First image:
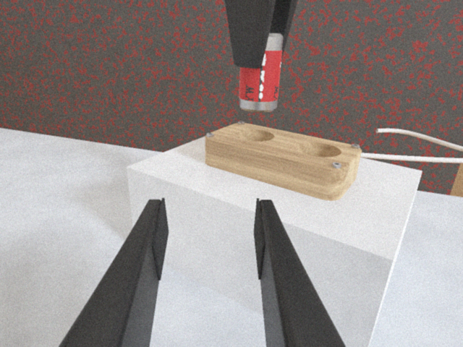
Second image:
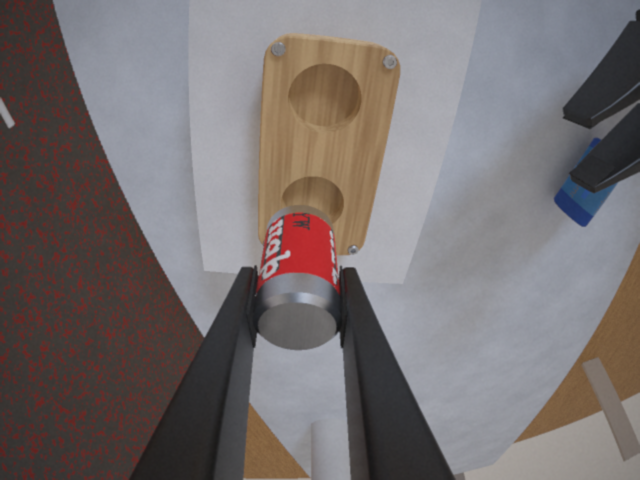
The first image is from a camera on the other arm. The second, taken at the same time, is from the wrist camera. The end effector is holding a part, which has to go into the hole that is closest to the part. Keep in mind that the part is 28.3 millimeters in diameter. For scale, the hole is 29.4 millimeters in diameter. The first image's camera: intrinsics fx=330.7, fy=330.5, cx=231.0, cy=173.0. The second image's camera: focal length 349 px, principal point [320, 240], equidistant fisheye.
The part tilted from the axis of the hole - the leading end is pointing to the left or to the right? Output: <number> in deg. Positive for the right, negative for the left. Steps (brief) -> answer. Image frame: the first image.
Leading end at [257, 108]
20 mm back along its center line: [259, 80]
If it were straight, that would be at [259, 80]
The difference has a component of 0.0 px to the right
At about 1.4 px/mm, that's 0.0 / 1.4 = 0.0 mm
Its rear end leans asin(0.0 / 20) = 0° that way
=> 0

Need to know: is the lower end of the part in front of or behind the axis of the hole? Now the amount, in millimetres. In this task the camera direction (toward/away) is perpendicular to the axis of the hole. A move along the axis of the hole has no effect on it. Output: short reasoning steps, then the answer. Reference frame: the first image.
The first image: leading end at [257, 108], hole at [254, 135]
The second image: leading end at [300, 230], hole at [312, 204]
Let g be the gap along the axis, d the offset away from the first image's camera, and s the offset to the right in the first image
s ≈ 0.8 mm
In the first image it looks 19.8 mm out along the axis: 0.96 g + 0.3 d = 19.8
In the second image it looks -5.2 mm across the axis (right is positive): -0.93 d - 0.38 s = -5.2
Solving: g = 19.0 mm, d = 5.3 mm
=> behind, 5.3 mm
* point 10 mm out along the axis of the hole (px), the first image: [255, 122]
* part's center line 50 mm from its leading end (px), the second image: [297, 324]
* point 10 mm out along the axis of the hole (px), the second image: [312, 216]
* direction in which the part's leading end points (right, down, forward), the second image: [-0.02, -0.61, 0.80]
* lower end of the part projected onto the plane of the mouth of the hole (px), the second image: [301, 207]
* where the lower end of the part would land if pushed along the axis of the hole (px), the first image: [255, 133]

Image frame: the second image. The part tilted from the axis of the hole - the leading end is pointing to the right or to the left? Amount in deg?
0°
